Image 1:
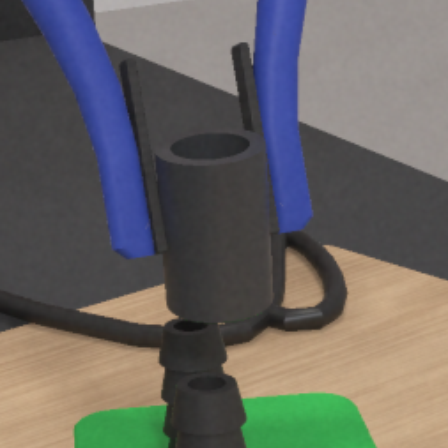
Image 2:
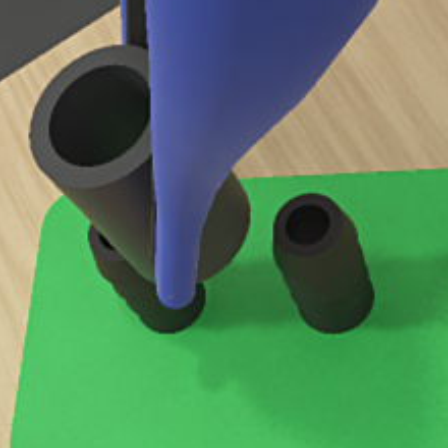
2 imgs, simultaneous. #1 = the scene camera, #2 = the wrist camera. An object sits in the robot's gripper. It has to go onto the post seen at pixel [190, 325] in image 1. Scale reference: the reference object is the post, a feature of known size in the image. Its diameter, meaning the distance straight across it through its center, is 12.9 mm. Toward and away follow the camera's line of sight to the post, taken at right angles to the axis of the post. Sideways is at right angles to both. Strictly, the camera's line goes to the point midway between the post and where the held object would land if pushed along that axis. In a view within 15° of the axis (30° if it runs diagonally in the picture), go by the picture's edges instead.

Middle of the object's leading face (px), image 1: (219, 301)
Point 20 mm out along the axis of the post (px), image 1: (184, 221)
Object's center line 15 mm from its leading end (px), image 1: (214, 221)
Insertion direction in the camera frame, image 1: [0.08, 0.94, 0.33]
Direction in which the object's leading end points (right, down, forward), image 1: [0.09, 0.90, 0.42]
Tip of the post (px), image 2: (307, 224)
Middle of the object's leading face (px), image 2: (187, 226)
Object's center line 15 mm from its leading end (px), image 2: (145, 173)
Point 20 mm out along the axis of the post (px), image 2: (280, 155)
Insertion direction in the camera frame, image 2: [0.31, 0.27, 0.91]
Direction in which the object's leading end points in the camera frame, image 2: [0.39, 0.29, 0.87]
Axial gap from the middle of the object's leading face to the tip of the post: 9.4 mm
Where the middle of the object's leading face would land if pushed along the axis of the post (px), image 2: (204, 254)
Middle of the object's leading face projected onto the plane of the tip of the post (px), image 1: (222, 351)
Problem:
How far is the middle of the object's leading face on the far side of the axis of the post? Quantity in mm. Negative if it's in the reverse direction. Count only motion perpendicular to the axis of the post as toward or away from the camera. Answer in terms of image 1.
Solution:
-14.4
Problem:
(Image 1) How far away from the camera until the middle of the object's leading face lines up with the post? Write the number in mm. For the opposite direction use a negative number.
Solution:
14.4
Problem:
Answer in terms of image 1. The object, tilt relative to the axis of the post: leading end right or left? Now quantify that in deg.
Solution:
0°
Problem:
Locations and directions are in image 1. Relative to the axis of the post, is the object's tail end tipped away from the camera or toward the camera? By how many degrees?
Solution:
Toward, 5°
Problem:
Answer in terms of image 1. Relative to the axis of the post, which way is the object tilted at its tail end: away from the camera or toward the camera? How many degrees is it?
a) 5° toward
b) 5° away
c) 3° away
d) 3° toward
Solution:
a
